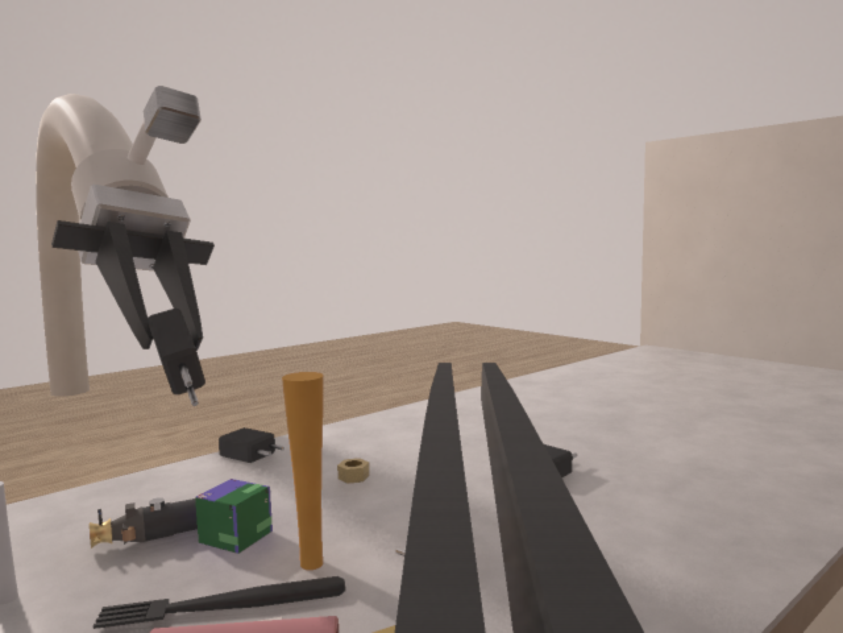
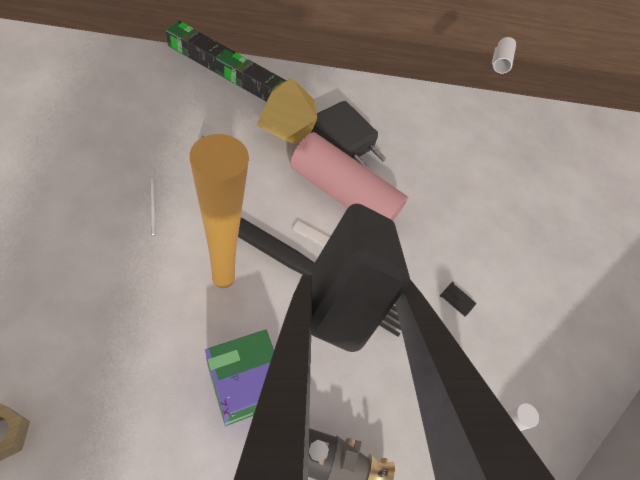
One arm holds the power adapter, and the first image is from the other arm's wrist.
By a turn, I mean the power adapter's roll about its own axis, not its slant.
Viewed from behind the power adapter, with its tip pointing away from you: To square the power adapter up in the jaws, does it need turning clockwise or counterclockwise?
Counterclockwise

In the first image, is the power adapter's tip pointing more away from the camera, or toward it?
Toward

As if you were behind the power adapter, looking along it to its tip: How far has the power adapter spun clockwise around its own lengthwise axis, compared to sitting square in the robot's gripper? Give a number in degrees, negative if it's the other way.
+27.9

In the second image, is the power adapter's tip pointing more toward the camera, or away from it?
Away

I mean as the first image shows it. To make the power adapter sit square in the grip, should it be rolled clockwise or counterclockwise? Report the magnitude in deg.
Clockwise, 27.9 deg

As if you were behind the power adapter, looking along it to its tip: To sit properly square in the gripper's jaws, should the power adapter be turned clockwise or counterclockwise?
Counterclockwise
